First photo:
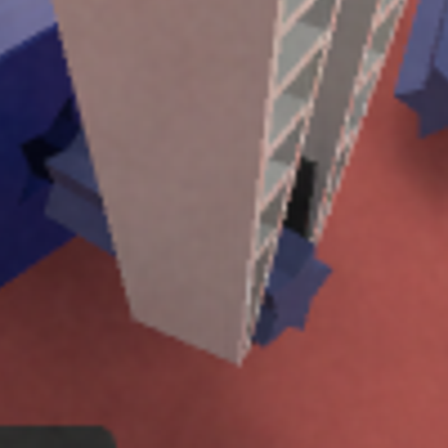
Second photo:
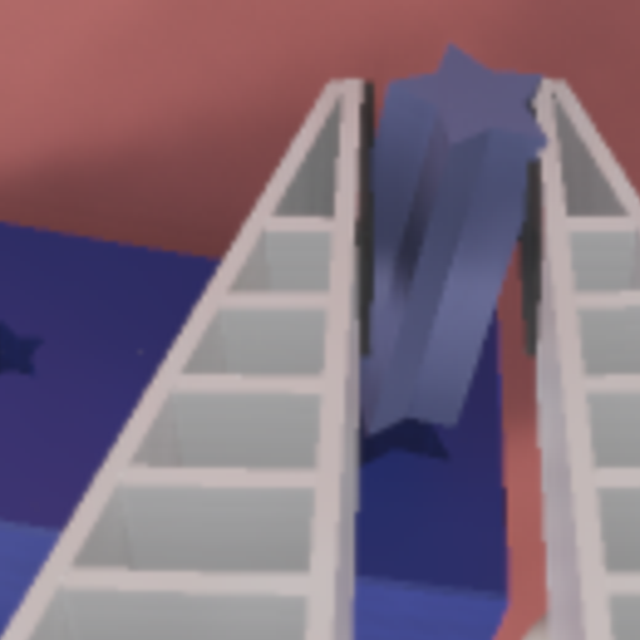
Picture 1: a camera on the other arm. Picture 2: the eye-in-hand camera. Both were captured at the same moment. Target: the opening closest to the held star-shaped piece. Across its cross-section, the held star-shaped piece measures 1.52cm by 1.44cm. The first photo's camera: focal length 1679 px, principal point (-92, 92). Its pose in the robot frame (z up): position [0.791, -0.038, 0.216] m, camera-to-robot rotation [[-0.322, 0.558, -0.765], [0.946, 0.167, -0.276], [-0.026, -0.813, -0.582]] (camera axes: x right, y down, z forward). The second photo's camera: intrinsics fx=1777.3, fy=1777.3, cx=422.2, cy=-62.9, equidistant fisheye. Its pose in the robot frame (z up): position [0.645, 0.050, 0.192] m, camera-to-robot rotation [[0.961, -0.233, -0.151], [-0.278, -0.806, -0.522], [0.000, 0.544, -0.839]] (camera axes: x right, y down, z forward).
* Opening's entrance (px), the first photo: (54, 153)
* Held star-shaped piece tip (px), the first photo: (74, 167)
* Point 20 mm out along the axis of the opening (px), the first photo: (161, 215)
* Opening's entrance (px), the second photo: (379, 411)
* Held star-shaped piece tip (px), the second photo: (393, 385)
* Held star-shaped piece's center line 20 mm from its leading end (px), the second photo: (433, 247)
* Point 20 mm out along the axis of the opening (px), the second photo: (418, 278)
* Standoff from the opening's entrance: 0.44 cm
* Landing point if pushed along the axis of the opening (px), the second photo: (385, 412)
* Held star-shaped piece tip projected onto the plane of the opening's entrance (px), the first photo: (52, 154)
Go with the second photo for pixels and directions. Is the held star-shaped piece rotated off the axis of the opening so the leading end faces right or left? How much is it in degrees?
0°
